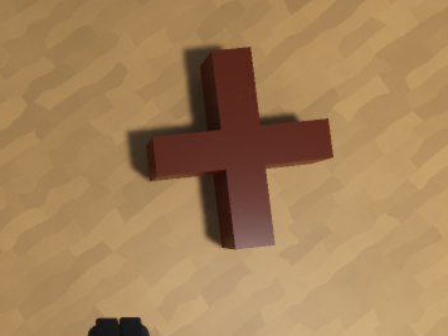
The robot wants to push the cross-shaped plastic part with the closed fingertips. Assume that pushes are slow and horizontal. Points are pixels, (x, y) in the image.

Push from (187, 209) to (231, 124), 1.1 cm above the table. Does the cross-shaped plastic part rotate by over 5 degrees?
Yes

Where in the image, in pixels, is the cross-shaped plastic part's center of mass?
(235, 151)

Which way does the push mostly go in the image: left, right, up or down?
up
